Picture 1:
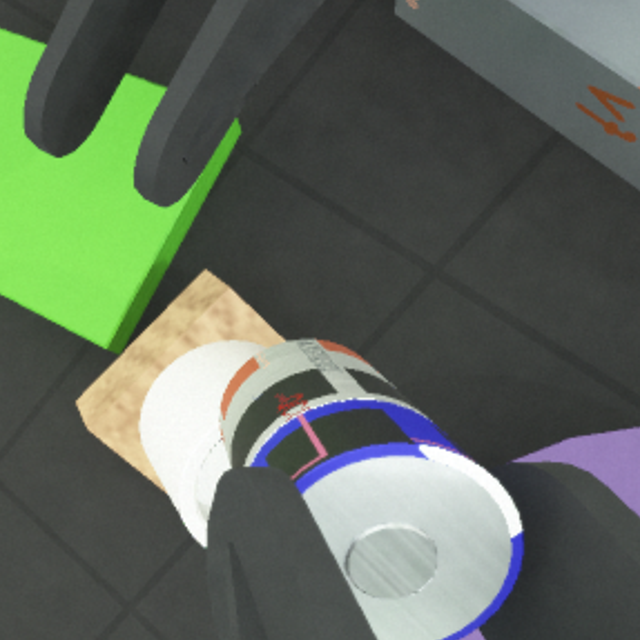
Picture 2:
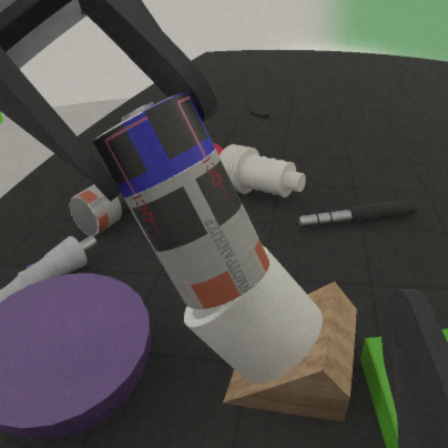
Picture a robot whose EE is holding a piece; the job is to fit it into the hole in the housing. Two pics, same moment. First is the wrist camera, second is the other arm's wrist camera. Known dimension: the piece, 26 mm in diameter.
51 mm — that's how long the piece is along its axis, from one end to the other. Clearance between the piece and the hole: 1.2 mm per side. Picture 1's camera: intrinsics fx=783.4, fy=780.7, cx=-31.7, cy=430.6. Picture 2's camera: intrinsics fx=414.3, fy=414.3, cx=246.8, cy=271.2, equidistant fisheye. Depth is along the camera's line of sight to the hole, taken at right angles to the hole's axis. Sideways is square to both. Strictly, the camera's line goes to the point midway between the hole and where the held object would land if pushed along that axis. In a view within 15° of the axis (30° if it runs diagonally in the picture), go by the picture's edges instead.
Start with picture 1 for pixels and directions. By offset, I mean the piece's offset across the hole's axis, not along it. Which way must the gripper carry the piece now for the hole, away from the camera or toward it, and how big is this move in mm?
Away from the camera, 12.3 mm.
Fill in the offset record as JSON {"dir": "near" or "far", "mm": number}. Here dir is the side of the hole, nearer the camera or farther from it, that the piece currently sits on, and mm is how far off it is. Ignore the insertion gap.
{"dir": "near", "mm": 12.3}
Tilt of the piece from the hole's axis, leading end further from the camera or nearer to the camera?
Further
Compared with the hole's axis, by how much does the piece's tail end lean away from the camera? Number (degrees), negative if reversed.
-14
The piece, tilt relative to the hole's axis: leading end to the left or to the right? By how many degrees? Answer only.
6° right
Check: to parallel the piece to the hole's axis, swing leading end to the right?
No
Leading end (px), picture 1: x=300, y=414
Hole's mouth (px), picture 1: x=275, y=484
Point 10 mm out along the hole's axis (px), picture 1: x=298, y=513
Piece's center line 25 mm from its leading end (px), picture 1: x=334, y=470
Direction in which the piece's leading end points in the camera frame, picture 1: [0.20, -0.33, 0.92]
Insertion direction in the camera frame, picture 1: [-0.05, -0.43, 0.90]
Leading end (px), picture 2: x=226, y=280
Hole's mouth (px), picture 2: x=223, y=283
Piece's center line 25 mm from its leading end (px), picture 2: x=184, y=201
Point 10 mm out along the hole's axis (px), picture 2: x=202, y=261
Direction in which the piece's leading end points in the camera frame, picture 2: [0.41, 0.82, 0.40]
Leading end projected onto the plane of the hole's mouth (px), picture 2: x=239, y=294
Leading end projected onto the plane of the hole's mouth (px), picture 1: x=286, y=401
